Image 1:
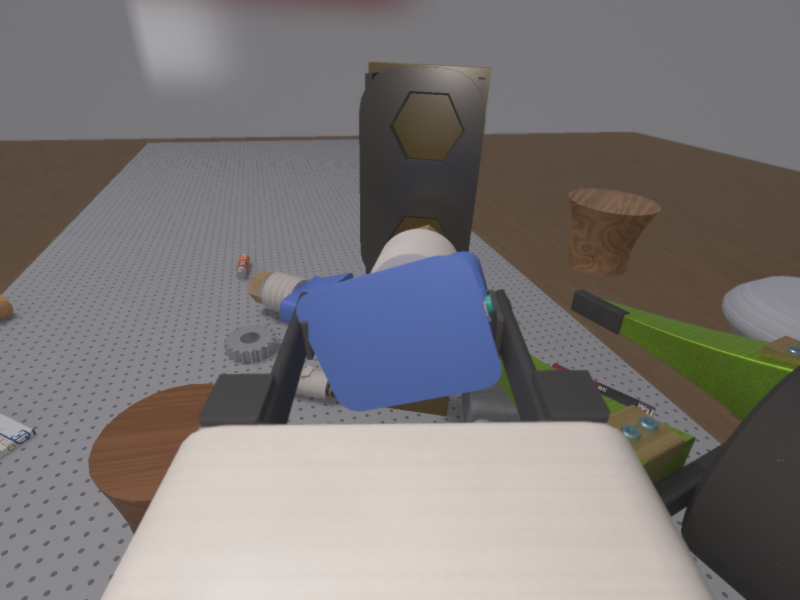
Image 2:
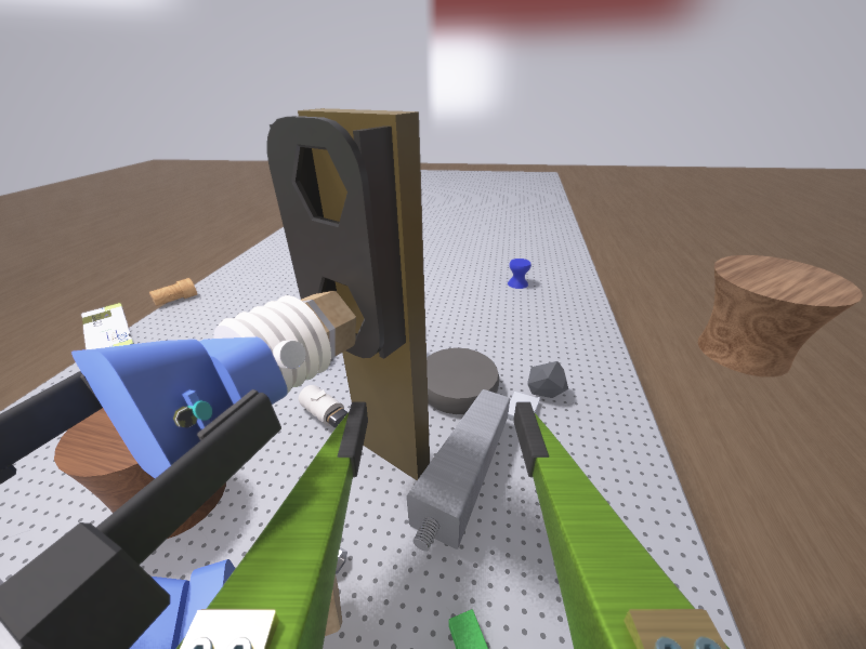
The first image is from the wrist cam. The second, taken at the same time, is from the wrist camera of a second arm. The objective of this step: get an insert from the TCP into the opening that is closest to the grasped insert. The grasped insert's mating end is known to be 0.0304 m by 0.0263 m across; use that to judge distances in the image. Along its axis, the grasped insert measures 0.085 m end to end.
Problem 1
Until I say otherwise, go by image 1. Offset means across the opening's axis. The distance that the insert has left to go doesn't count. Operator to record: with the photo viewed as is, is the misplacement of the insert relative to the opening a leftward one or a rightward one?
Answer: Rightward
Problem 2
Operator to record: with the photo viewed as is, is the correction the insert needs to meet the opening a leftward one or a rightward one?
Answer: Leftward
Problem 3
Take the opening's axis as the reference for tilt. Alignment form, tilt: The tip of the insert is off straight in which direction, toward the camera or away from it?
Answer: The tip is off straight by 4° away from the camera.
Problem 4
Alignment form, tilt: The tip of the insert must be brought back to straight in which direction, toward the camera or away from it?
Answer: The tip must be brought back 4° toward the camera.
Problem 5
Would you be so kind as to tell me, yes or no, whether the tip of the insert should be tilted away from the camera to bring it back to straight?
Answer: No
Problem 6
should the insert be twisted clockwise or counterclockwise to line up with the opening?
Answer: clockwise
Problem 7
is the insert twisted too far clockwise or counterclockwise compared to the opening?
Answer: counterclockwise
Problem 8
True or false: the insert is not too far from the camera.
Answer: False
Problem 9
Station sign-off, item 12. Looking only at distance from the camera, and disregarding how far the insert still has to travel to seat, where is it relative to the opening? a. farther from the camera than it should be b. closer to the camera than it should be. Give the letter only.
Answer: a
